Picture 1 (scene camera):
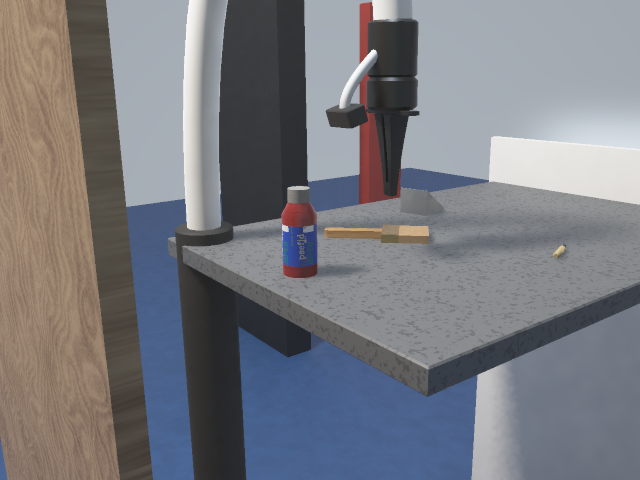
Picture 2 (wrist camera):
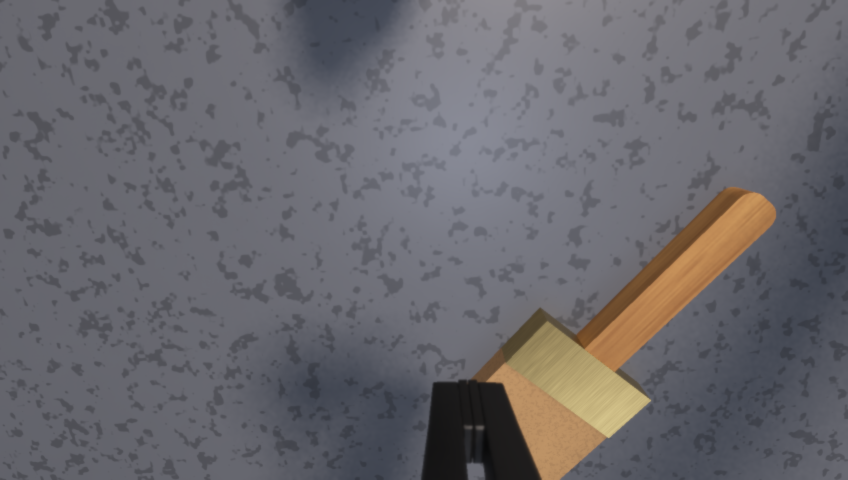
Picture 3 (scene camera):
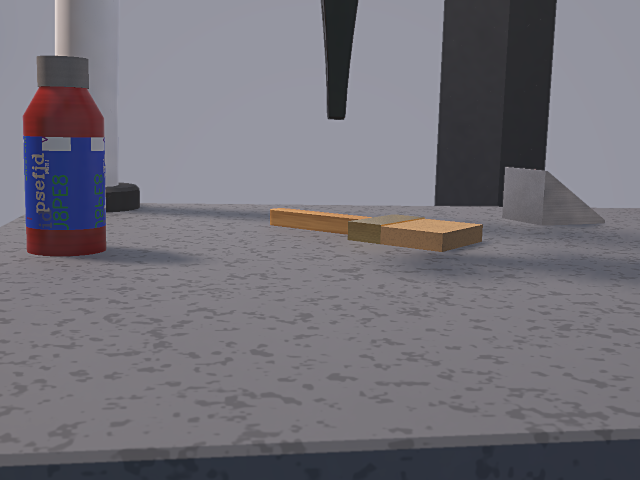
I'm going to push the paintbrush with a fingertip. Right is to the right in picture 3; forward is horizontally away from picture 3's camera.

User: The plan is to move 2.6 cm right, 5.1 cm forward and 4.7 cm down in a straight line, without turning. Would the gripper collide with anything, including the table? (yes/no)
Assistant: no
